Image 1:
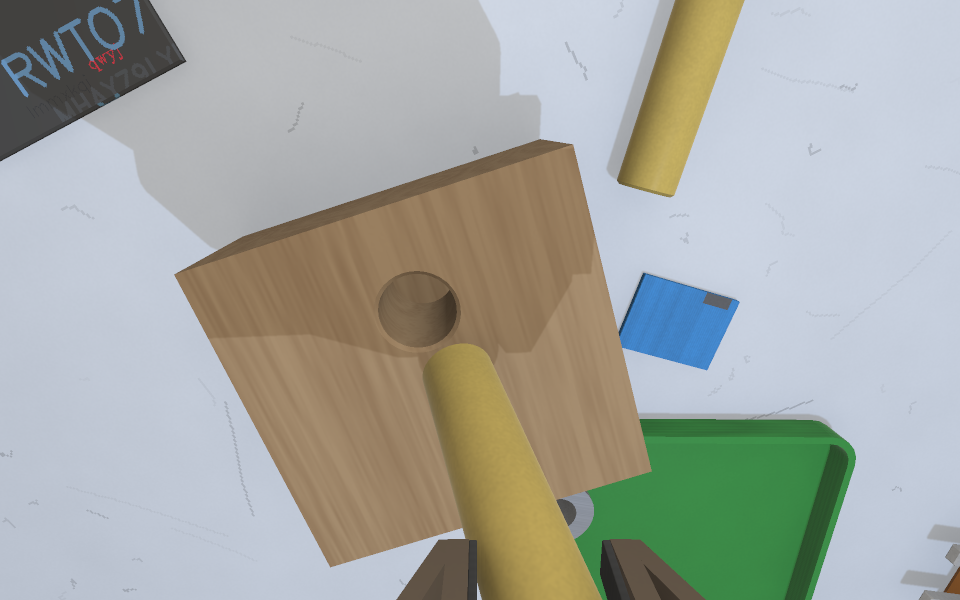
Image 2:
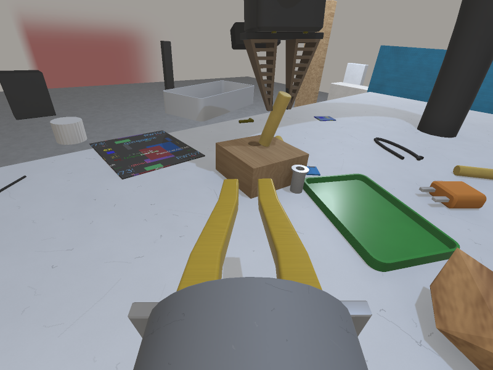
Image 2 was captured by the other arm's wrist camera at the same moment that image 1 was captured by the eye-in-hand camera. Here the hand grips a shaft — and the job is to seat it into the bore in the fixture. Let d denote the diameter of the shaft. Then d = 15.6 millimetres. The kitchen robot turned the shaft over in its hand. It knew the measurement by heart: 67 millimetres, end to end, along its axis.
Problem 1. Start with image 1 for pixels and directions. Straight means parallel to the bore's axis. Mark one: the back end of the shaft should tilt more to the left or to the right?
left
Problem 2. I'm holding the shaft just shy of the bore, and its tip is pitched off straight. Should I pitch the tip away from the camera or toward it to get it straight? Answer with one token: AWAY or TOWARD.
AWAY
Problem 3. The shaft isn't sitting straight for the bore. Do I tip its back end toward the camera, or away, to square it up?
Toward
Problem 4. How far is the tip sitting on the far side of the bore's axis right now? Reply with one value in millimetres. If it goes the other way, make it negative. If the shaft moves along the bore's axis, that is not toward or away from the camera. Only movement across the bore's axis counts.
12
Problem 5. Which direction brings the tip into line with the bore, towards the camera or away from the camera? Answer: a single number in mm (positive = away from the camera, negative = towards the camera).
-12
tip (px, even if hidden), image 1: [456, 370]
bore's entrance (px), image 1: [417, 312]
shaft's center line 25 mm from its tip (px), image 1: [487, 455]
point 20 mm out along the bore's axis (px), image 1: [411, 350]
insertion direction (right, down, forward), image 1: [-0.06, -0.32, 0.95]
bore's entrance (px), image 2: [254, 143]
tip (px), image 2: [263, 143]
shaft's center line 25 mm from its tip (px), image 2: [271, 126]
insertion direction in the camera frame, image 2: [-0.06, 0.86, 0.51]
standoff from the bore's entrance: 4 mm
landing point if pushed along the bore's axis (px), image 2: [263, 146]
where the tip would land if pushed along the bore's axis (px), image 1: [456, 362]
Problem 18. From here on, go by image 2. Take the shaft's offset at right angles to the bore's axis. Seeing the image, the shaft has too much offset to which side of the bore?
The right
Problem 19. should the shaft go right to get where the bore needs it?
no
